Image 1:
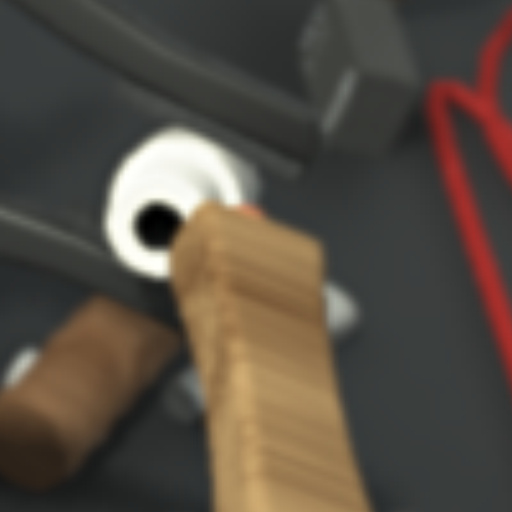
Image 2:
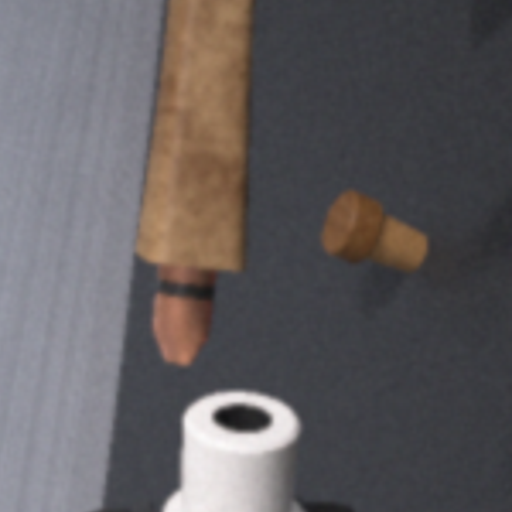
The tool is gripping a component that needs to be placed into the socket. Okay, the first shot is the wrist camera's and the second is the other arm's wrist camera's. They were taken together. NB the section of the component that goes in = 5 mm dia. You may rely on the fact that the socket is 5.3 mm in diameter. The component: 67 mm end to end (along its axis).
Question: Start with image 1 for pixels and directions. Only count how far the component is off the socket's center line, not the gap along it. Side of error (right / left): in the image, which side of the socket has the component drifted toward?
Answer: Right

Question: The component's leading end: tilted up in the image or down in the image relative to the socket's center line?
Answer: up

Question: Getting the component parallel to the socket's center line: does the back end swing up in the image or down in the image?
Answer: up

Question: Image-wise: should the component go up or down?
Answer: Down

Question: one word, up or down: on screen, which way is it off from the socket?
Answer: up
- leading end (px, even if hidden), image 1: x=236, y=218
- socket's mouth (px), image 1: x=159, y=227
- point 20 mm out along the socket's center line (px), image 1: x=117, y=275
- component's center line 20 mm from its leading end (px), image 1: x=256, y=319
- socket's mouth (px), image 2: x=242, y=418
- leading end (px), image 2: x=178, y=360
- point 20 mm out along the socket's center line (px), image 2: x=254, y=192
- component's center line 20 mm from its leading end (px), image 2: x=200, y=132
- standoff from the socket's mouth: 2 mm
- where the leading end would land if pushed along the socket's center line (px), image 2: x=178, y=385
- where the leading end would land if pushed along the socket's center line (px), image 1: x=240, y=213

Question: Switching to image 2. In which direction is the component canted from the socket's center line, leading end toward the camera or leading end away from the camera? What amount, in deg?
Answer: toward, 17°
